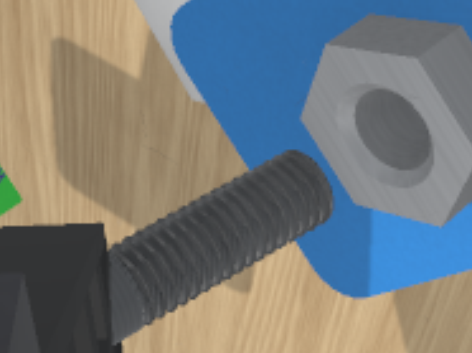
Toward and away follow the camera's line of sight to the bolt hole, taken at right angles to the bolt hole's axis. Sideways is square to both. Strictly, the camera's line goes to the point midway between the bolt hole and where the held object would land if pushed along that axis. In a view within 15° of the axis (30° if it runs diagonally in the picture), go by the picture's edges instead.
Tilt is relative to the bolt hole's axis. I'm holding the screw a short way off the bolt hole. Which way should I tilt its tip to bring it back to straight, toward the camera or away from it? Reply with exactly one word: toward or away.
away
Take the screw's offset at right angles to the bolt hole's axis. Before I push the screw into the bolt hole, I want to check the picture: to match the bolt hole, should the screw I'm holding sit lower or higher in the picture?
lower
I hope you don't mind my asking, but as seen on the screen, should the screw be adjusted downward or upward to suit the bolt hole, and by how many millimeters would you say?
Downward, 0.8 mm
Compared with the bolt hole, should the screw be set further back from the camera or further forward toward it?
Further forward
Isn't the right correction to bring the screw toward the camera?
Yes
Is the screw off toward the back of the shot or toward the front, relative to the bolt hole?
Toward the back
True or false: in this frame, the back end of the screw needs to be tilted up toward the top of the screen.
False
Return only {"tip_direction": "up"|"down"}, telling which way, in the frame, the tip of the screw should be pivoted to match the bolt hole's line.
{"tip_direction": "up"}
